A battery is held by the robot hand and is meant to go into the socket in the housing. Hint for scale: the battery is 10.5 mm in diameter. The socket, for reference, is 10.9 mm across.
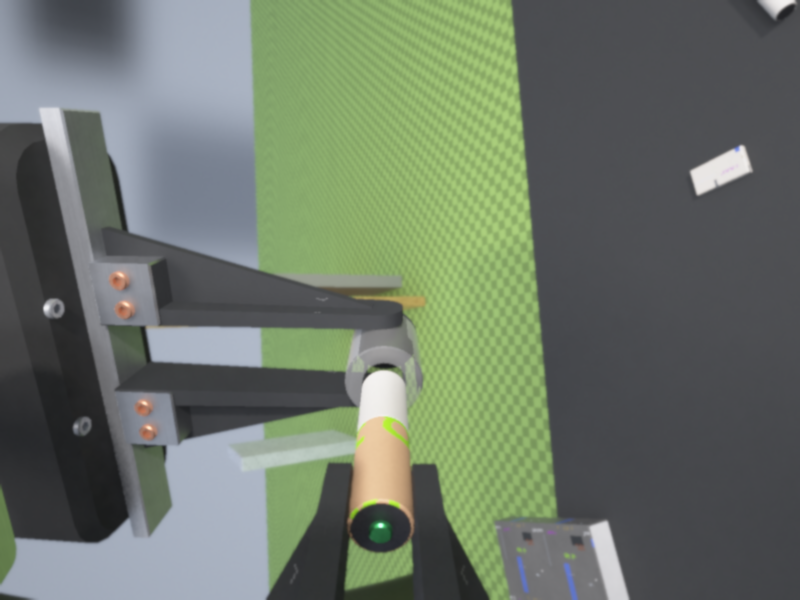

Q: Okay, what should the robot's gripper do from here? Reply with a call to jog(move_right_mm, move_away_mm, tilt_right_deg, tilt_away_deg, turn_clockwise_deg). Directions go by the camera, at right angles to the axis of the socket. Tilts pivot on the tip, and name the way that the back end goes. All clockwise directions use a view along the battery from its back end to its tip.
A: jog(0.0, 0.0, 0, 0, 0)
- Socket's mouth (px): (384, 382)
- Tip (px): (384, 389)
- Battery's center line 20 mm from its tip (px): (382, 438)
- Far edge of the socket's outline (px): (383, 402)
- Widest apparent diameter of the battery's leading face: 42 px
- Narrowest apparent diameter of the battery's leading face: 37 px
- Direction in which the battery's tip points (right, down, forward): [-0.02, -0.32, 0.95]
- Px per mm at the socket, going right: 4.0
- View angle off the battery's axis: 29°
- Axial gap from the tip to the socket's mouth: 4 mm
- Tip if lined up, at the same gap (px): (384, 389)
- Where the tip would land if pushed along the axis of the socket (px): (384, 382)
